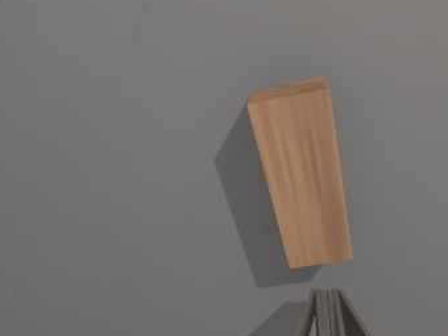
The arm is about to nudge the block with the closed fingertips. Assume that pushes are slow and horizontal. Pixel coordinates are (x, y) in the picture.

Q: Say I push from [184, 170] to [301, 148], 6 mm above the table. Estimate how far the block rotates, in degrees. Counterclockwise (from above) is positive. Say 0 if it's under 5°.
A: -29

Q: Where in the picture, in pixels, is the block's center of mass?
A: [305, 180]
